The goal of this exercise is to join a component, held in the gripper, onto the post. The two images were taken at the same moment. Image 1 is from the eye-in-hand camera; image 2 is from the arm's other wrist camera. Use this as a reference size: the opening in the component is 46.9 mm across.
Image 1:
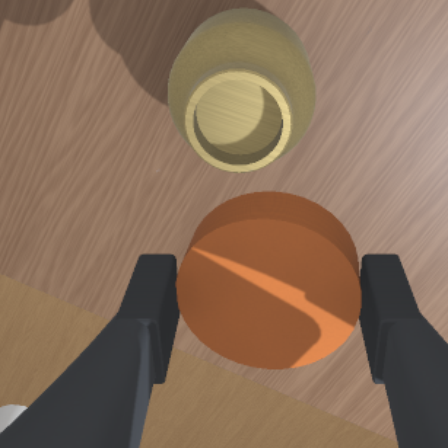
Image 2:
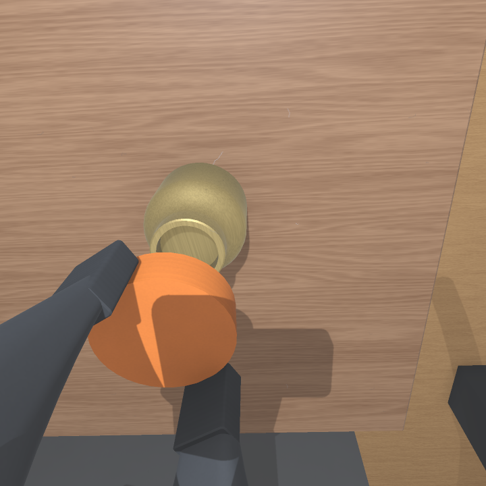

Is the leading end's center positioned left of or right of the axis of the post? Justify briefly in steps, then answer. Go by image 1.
Leading end at [272, 266], post at [238, 124]
Gap along the axis ≈ 82.0 mm
Pushed straight on, it lands at [271, 161]
Its miss has a component of 35.7 px right
Scale that way ≈ 2.34 px/mm
Offset = 35.7 / 2.34 = 15.3 mm
Answer: Right

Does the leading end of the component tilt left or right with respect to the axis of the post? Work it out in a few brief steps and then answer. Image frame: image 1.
Leading end at [272, 266]
10 mm back along its center line: [269, 286]
If it were straight, that would be at [272, 286]
The difference has a component of 3.3 px left
At about 3.48 px/mm, that's 3.3 / 3.48 = 0.9 mm
Its rear end leans asin(0.9 / 10) = 5° that way, so its leading end points right
Answer: Right

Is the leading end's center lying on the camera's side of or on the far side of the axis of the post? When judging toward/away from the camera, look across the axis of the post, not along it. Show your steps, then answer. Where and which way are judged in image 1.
Image 1: leading end at [272, 266], post at [238, 124]
Image 2: leading end at [169, 307], post at [187, 254]
Let g be the gap along the axis, d the offset away from image 1's camera, and s the offset to the right in image 1
s ≈ 15.2 mm
In image 1 it looks 40.9 mm out along the axis: 0.33 g + 0.94 d - 0.09 s = 40.9
In image 2 it looks 21.9 mm out along the axis: 0.5 g - 0.64 d - 0.58 s = 21.9
Solving: g = 82.1 mm, d = 16.1 mm
Answer: Far side
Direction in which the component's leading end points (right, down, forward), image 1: [0.09, -0.47, 0.88]
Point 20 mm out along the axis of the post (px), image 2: [181, 271]
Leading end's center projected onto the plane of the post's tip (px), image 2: [196, 222]

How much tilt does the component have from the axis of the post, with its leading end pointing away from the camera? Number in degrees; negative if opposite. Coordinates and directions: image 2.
-3
